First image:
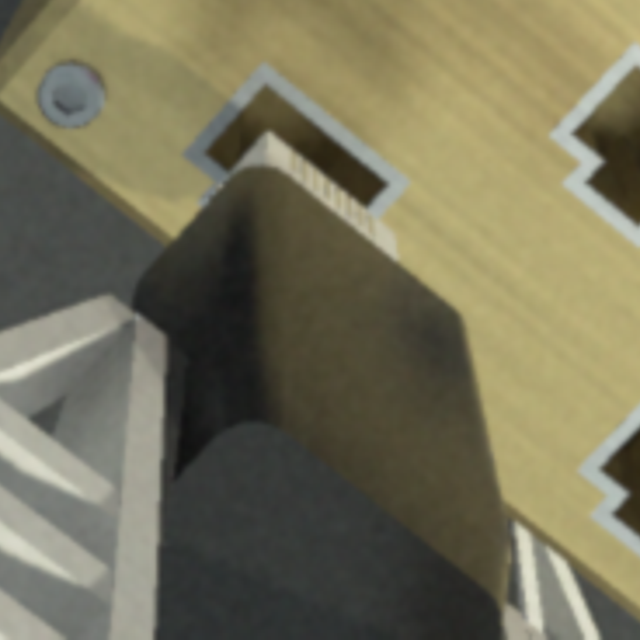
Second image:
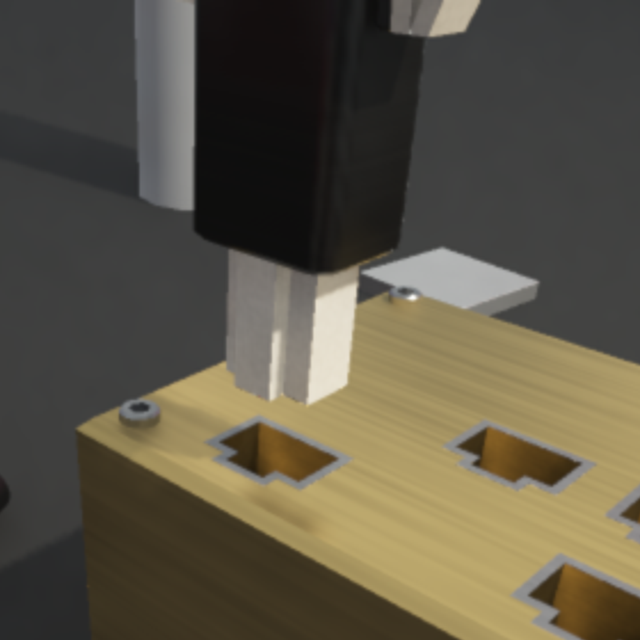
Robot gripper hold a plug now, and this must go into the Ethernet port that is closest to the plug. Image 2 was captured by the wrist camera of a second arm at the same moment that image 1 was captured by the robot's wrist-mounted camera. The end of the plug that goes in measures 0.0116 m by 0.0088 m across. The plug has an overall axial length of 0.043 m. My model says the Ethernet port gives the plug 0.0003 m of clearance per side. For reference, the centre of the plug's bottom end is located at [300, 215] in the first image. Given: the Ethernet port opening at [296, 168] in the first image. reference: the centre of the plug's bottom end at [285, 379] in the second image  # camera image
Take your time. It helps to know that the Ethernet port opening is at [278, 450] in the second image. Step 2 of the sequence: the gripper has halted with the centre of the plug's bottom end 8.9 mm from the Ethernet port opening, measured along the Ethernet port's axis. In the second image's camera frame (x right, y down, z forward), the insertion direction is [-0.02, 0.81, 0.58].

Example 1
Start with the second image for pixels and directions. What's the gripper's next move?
It's lined up and straight, so slide it straight in.
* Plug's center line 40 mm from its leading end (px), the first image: [302, 558]
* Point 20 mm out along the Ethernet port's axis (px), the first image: [296, 287]
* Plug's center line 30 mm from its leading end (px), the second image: [305, 77]
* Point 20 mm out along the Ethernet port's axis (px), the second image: [289, 280]
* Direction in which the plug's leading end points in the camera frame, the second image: [-0.02, 0.81, 0.58]
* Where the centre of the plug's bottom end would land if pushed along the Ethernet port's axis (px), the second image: [280, 450]
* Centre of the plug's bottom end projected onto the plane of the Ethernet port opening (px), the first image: [300, 166]
